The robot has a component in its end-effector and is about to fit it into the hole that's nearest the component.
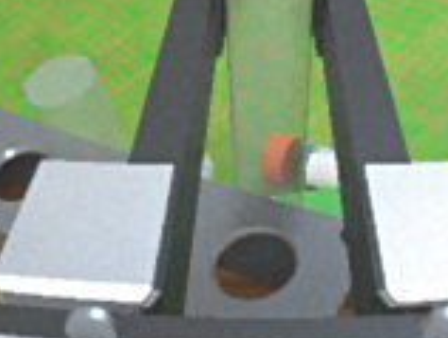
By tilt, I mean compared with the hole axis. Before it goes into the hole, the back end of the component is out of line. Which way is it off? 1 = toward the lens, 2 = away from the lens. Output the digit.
1
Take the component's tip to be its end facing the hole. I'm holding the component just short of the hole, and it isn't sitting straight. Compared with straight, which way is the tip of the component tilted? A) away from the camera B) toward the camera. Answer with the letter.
A
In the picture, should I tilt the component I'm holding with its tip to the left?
No
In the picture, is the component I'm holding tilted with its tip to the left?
Yes
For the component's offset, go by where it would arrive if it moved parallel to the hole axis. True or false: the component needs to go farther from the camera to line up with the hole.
False
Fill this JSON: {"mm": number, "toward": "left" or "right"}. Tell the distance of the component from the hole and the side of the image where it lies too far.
{"mm": 9, "toward": "right"}
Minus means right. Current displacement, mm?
-9 mm
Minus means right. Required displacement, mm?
9 mm
